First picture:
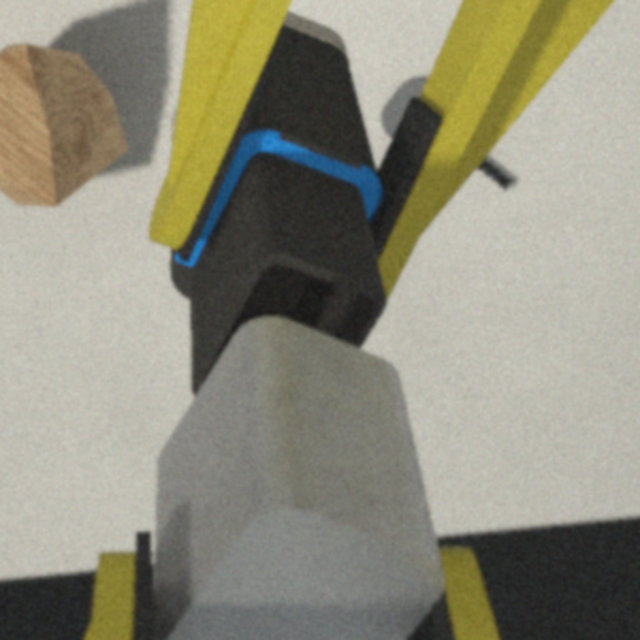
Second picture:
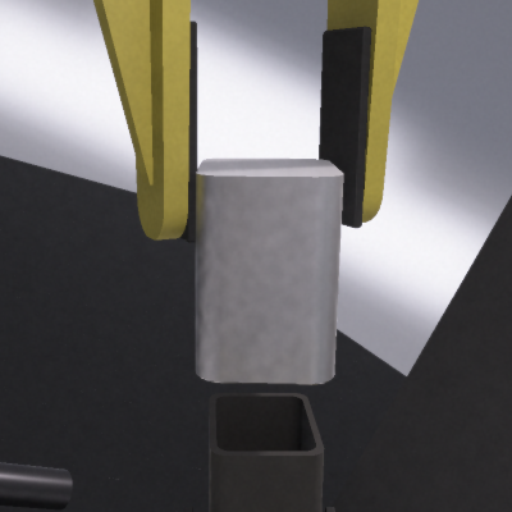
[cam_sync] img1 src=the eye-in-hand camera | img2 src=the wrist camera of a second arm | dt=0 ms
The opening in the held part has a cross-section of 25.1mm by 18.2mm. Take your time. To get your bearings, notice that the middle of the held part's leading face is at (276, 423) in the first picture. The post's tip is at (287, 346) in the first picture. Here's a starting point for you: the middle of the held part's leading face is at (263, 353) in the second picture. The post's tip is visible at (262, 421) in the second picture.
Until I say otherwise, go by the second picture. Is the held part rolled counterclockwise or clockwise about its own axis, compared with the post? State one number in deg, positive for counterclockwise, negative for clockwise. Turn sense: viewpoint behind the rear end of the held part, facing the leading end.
-3

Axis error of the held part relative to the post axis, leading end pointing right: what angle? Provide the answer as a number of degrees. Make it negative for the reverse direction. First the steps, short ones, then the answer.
Leading end at (263, 353)
20 mm back along its center line: (266, 228)
If it were straight, that would be at (265, 228)
The difference has a component of 0.5 px right
At about 6.58 px/mm, that's 0.5 / 6.58 = 0.1 mm
Its rear end leans asin(0.1 / 20) = 0° that way
Answer: 0

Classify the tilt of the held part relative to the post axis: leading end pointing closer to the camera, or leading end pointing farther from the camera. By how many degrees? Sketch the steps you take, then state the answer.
Leading end at (263, 353)
20 mm back along its center line: (266, 228)
If it were straight, that would be at (265, 228)
The difference has a component of 0.1 px farther from the camera
At about 1.18 px/mm, that's 0.1 / 1.18 = 0.1 mm
Its rear end leans asin(0.1 / 20) = 0° that way
Answer: 0 degrees

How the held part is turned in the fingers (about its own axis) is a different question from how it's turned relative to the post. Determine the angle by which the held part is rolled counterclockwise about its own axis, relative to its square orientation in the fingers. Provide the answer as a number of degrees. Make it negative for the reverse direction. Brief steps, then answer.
Across its leading end, its midline runs from (199, 352) to (328, 354)
Square in the fingers, that would run from (204, 361) to (318, 345)
So it's rolled about 27° clockwise
Answer: -27

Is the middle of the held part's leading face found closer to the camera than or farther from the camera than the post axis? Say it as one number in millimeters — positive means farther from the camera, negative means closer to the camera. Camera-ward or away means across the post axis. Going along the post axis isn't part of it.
4.0

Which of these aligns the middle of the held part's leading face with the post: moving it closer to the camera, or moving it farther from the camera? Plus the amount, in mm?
4.0 mm closer
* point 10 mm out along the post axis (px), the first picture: (293, 400)
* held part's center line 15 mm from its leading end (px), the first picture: (284, 518)
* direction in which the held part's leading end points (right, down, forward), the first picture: [0.00, -0.49, 0.87]
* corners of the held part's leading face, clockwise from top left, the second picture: (203, 326), (320, 328), (337, 386), (193, 383)
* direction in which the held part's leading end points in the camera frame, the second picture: [0.00, 0.97, 0.24]
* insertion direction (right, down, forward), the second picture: [0.00, 0.97, 0.25]
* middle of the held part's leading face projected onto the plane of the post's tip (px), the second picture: (262, 411)
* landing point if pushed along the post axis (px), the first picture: (271, 370)
